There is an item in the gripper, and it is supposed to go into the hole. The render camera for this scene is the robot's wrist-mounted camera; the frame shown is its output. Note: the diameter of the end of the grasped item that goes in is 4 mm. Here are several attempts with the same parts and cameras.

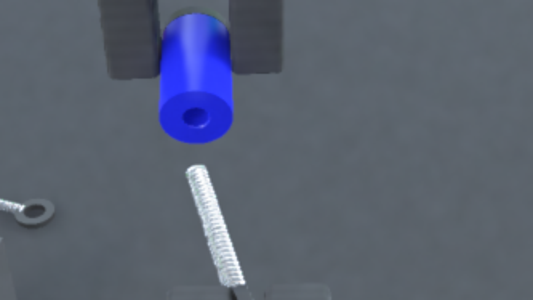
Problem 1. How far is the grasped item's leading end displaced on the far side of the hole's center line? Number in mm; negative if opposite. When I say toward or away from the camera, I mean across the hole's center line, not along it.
3

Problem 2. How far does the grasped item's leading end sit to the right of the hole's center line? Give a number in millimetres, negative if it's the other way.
0

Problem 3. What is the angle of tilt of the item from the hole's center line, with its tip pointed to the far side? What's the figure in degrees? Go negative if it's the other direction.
1
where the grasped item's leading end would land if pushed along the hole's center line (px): (196, 129)

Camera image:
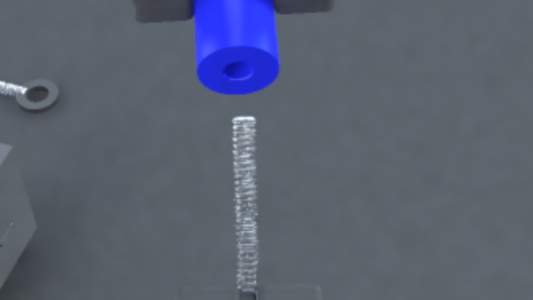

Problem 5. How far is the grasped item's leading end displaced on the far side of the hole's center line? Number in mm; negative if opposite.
1

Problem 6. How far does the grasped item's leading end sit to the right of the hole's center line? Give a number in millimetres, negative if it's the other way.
0

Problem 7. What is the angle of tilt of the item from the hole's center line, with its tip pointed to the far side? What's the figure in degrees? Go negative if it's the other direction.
-23
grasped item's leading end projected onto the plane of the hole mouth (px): (240, 75)
